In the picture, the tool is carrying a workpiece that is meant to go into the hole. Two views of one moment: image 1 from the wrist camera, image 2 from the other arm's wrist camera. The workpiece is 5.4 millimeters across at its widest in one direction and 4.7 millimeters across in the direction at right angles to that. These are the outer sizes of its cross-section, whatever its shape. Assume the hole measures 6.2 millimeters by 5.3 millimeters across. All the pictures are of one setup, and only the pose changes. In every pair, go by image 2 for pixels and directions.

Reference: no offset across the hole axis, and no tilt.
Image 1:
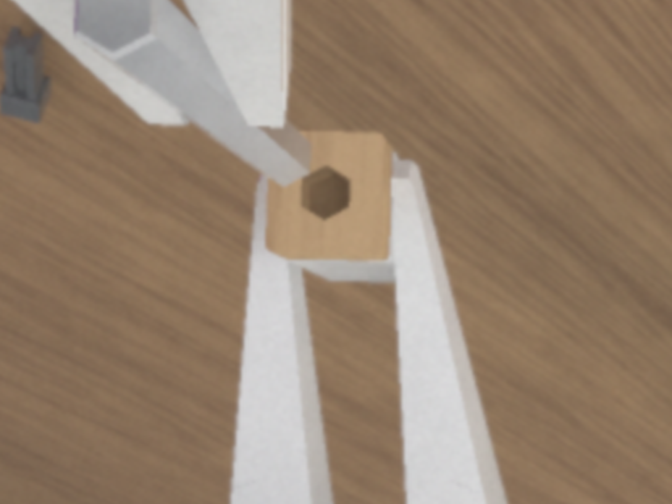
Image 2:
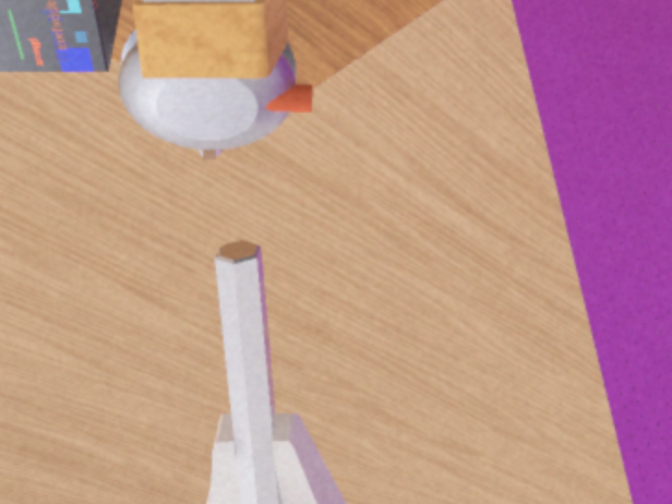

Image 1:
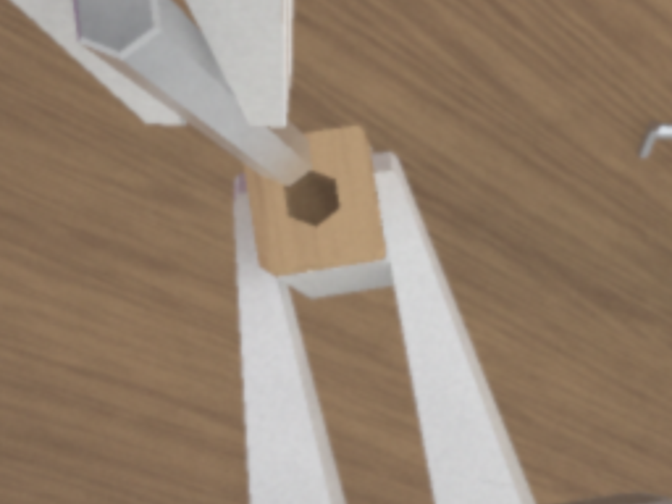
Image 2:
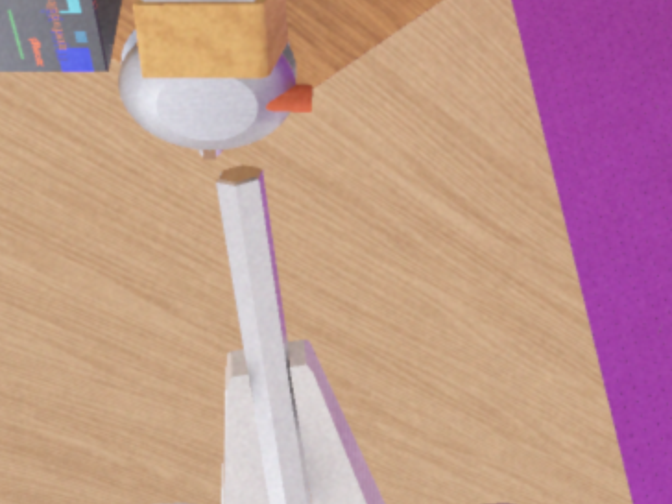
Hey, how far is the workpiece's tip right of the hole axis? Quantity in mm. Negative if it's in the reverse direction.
0.9
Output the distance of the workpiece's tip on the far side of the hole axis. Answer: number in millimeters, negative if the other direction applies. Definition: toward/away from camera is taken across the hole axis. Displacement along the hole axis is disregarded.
1.6
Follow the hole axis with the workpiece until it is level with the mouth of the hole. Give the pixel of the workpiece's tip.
(228, 52)
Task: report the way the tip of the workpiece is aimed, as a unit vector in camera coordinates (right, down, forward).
[-0.05, -0.93, -0.36]
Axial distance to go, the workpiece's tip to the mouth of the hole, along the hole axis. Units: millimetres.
14.2 mm

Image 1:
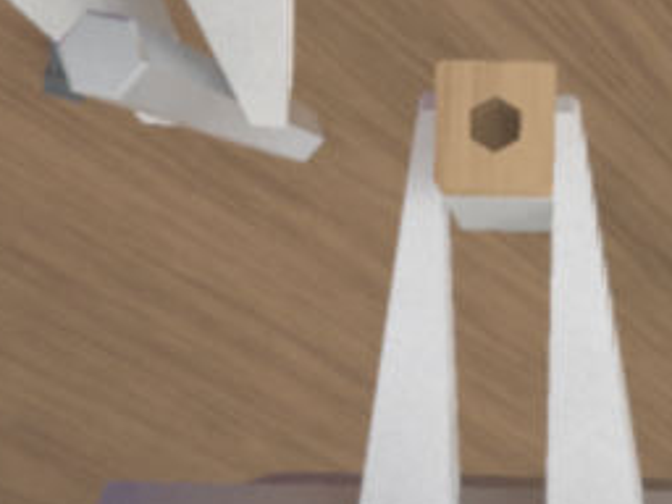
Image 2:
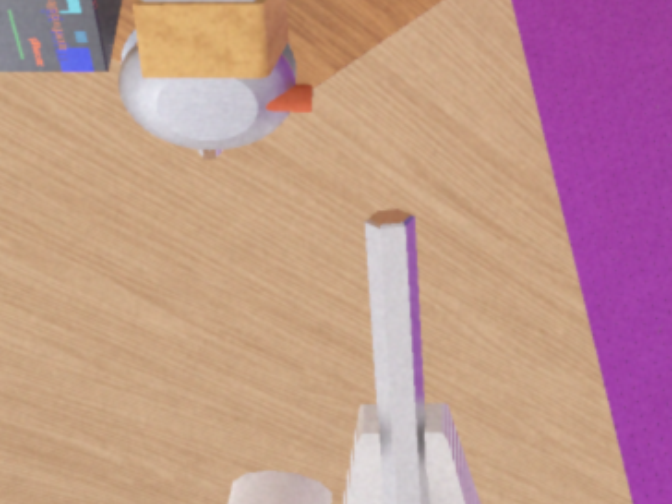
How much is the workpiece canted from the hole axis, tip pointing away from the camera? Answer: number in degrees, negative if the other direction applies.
5
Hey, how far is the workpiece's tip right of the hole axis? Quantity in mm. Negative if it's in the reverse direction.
16.7
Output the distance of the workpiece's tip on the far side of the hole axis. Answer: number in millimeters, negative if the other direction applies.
-7.3
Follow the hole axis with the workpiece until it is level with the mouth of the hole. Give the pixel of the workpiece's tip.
(385, 70)
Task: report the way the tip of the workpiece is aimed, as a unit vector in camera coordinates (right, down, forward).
[-0.03, -0.96, -0.27]
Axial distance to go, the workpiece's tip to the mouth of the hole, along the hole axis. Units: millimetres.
16.6 mm

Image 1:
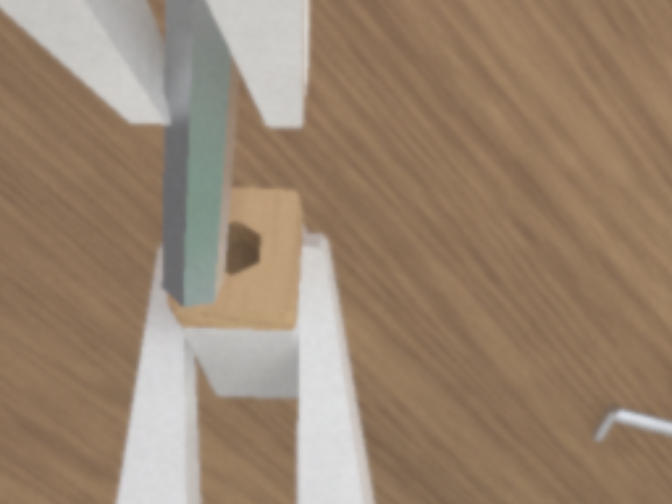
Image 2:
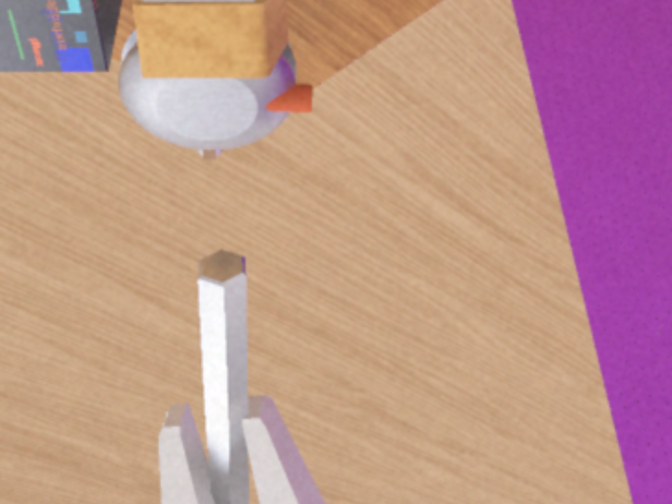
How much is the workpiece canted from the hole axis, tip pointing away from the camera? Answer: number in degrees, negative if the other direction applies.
-18
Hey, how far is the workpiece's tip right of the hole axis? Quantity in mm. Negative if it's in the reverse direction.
-1.8
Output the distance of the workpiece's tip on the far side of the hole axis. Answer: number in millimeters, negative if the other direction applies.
-9.9
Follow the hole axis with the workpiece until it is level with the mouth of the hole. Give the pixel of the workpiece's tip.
(203, 90)
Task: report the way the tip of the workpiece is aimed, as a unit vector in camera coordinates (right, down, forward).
[0.13, -0.79, -0.60]
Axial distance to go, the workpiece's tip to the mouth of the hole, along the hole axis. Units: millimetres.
19.1 mm
